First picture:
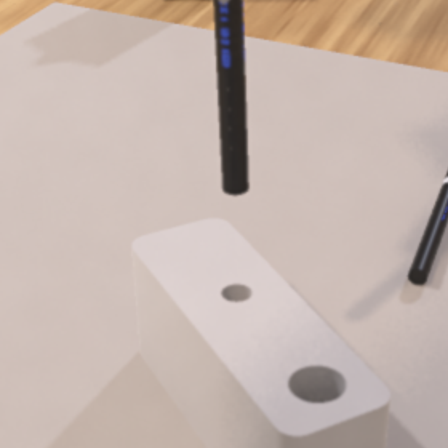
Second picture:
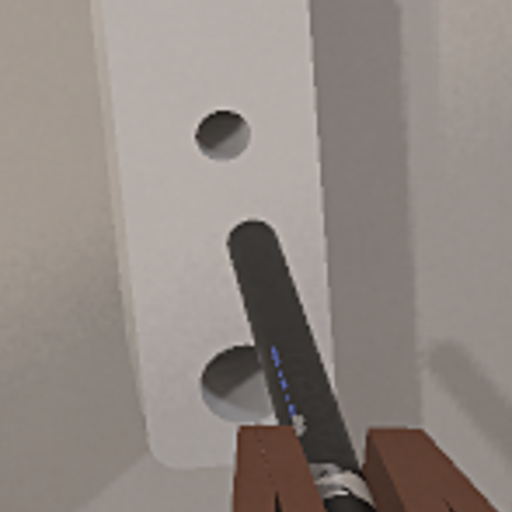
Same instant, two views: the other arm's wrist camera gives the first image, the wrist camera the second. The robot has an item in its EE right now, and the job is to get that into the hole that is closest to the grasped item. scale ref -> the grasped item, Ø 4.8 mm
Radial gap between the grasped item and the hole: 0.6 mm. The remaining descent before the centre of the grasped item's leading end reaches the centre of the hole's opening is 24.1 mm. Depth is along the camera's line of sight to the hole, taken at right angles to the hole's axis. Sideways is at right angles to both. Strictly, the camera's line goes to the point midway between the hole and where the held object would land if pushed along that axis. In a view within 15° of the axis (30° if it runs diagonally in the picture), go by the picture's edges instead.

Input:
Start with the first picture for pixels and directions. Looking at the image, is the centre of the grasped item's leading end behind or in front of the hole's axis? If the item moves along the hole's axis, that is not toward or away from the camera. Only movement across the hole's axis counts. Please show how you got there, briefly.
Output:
The first picture: leading end at [235, 188], hole at [236, 292]
The second picture: leading end at [252, 242], hole at [223, 135]
Let g be the gap along the axis, d the offset away from the first picture's camera, and s the offset to the right in the first picture
s ≈ 0.1 mm
In the first picture it looks 18.2 mm out along the axis: 0.82 g + 0.58 d = 18.2
In the second picture it looks 10.4 mm out along the axis: 0.36 g - 0.67 d + 0.66 s = 10.4
Solving: g = 24.0 mm, d = -2.5 mm
Final answer: in front
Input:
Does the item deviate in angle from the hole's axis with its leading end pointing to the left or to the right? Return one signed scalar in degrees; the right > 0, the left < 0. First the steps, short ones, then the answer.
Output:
Leading end at [235, 188]
30 mm back along its center line: [229, 25]
If it were straight, that would be at [233, 22]
The difference has a component of 3.8 px to the left
At about 6.36 px/mm, that's 3.8 / 6.36 = 0.6 mm
Its rear end leans asin(0.6 / 30) = 1° that way, so its leading end points to the right
Final answer: 1
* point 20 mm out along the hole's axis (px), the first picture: [235, 201]
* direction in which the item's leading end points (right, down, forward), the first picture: [-0.02, 0.79, 0.62]
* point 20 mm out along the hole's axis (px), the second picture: [254, 203]
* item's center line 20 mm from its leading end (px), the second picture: [284, 342]
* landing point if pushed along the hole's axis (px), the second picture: [215, 156]
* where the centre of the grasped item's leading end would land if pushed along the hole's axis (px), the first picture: [237, 300]
